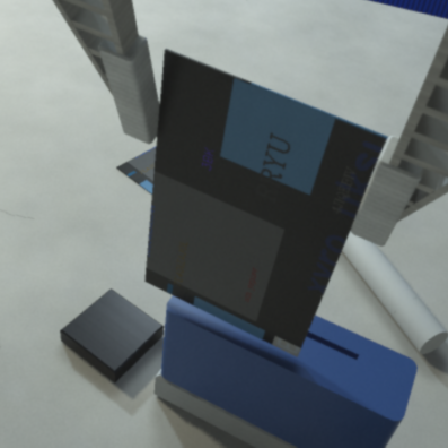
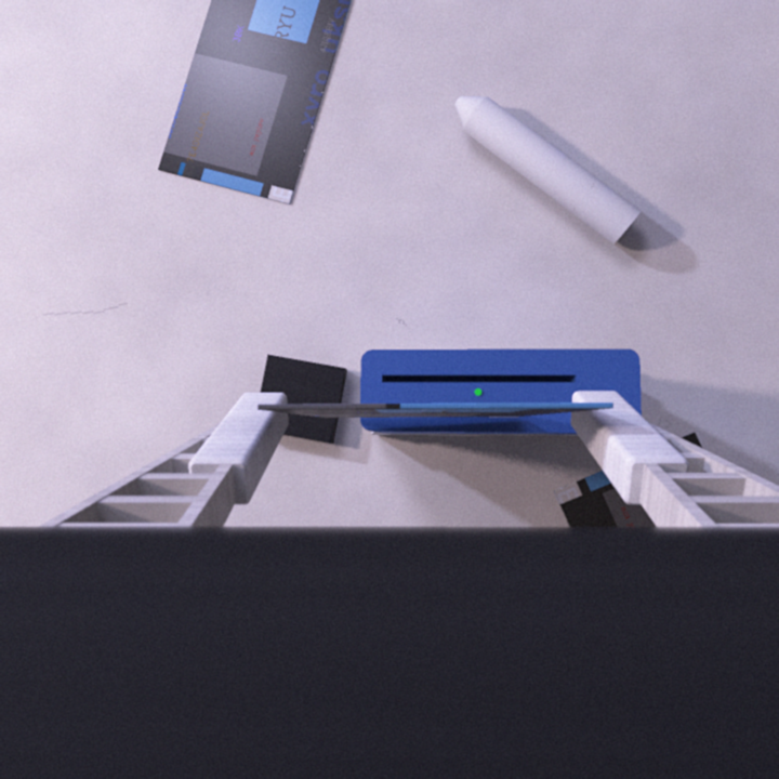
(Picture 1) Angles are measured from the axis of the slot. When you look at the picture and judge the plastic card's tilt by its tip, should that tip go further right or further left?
The tip should go further right.

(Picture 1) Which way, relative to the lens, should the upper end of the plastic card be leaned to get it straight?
Away from the lens

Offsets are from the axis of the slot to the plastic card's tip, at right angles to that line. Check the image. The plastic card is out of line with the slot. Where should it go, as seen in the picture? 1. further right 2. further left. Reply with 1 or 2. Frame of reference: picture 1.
1

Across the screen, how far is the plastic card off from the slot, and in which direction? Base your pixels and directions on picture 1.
18 mm to the left

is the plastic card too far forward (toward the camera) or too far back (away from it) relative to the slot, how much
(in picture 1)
too far forward, 7 mm

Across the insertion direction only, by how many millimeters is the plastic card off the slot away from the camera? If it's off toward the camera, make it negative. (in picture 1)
-7 mm
